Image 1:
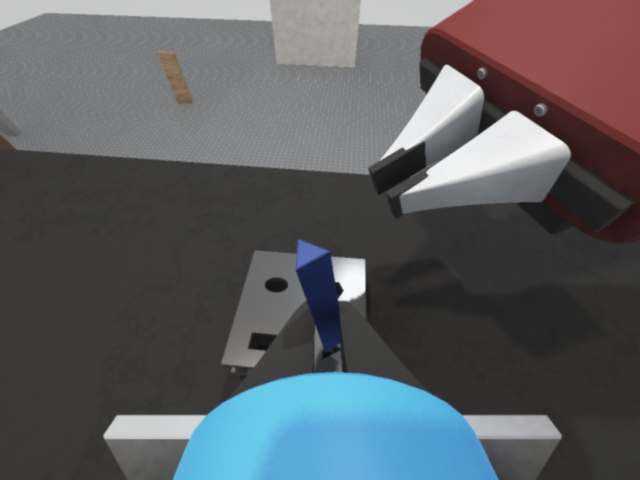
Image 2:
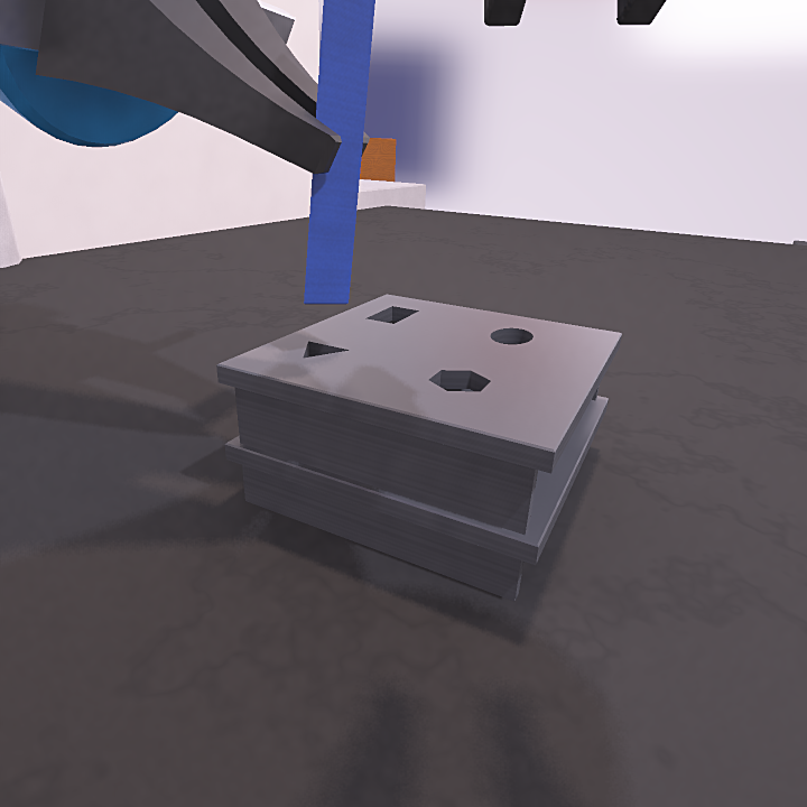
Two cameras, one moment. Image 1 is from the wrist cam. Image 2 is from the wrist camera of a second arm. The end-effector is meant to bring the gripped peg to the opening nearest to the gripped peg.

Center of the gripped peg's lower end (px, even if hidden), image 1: (331, 341)
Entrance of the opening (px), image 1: (329, 348)
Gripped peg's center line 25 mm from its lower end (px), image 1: (327, 324)
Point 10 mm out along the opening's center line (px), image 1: (329, 343)
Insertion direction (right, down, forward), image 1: [0.00, 0.61, 0.79]
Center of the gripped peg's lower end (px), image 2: (319, 301)
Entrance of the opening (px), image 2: (320, 349)
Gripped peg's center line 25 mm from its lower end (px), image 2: (326, 200)
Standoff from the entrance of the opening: 13.4 mm
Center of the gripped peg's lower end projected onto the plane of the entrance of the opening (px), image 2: (320, 350)
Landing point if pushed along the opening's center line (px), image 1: (330, 347)
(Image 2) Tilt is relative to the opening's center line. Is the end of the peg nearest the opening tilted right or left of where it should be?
left
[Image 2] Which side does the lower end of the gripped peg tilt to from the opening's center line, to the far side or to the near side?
Near side
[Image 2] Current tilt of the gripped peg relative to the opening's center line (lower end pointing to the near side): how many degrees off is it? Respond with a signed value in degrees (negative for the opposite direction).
5
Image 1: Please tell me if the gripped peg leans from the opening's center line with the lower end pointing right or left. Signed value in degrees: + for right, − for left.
8
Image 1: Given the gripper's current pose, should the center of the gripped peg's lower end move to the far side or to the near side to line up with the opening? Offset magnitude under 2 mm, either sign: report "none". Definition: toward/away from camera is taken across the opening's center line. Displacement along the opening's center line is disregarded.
none
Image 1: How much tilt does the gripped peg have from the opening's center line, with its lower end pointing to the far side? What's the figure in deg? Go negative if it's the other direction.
-1
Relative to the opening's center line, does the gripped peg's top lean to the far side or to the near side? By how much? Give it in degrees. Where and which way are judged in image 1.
1° to the far side
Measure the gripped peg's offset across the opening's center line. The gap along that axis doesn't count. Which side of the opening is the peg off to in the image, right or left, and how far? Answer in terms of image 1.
Right, 0.8 mm
